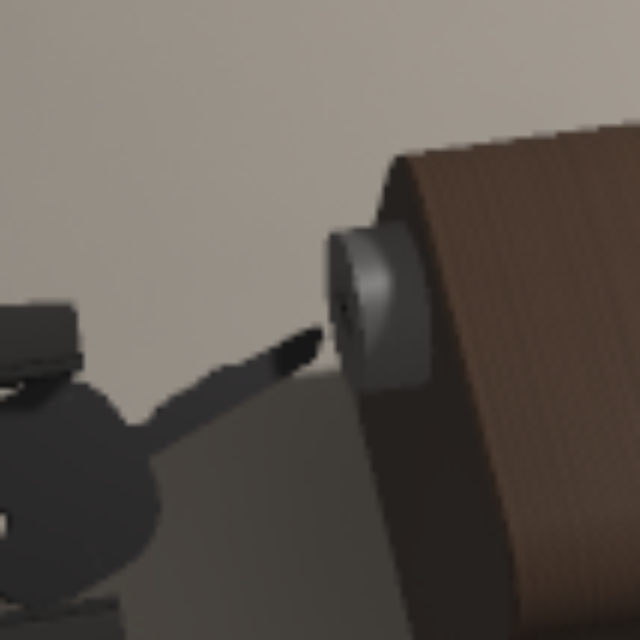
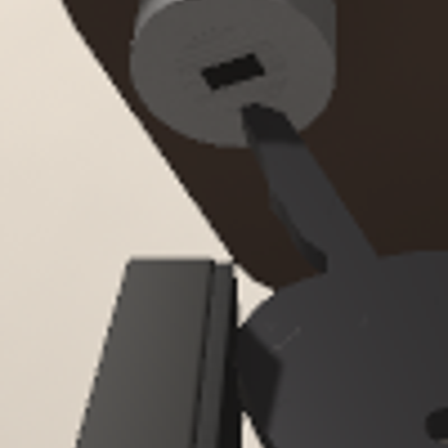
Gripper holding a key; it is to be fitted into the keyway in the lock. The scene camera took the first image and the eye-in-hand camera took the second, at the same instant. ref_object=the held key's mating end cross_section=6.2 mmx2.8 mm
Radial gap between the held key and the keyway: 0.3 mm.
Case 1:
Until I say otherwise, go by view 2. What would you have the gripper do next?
Swing the key's tail end 20.3° left and 12.1° away from the camera, pivoting on its tip. Twist it 21.9° counterclockwise, as seen from its tail end. Move the key 2 mm left and 3 mm towards the camera. Then slide it straight in.
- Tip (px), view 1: [318, 330]
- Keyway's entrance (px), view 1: [344, 312]
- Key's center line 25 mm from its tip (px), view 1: [168, 419]
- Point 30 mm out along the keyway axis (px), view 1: [128, 342]
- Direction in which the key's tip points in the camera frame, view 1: [0.84, -0.47, 0.29]
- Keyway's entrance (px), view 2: [232, 71]
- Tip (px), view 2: [249, 115]
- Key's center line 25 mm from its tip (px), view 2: [328, 245]
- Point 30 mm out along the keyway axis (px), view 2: [211, 276]
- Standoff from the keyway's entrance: 3 mm
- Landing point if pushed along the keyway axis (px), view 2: [250, 95]
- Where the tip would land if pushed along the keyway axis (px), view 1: [342, 327]

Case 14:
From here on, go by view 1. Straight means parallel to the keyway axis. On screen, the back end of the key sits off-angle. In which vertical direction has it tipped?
Down

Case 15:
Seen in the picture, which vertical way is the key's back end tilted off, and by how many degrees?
Down, 21.1°
